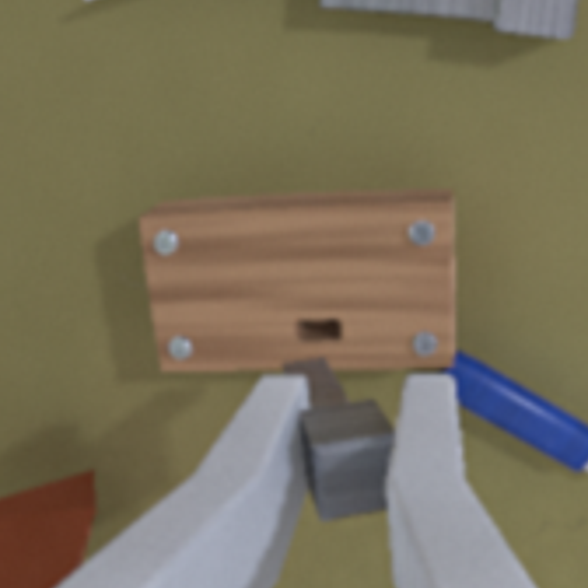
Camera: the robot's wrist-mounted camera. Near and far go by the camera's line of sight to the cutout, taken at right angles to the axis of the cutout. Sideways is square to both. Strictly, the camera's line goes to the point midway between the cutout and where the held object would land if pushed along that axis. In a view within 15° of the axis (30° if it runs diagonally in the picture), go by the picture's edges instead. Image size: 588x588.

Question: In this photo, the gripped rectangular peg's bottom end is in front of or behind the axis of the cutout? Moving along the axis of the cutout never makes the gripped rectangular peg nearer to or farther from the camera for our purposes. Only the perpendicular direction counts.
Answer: Behind
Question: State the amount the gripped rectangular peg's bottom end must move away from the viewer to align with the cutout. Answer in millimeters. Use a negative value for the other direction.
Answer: -1.7
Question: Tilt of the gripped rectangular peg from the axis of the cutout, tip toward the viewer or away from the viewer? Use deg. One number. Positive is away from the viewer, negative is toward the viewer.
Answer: 13
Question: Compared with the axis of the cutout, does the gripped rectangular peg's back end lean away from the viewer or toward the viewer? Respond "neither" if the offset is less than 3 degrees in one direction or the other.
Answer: Toward
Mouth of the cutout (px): (318, 330)
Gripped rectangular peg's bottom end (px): (304, 368)
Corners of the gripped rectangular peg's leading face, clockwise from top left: (282, 362), (325, 356), (326, 373), (283, 379)
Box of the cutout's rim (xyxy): [294, 319, 341, 341]
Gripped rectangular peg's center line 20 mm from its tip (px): (323, 407)
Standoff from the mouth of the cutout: 14.3 mm
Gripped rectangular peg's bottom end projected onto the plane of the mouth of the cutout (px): (318, 339)
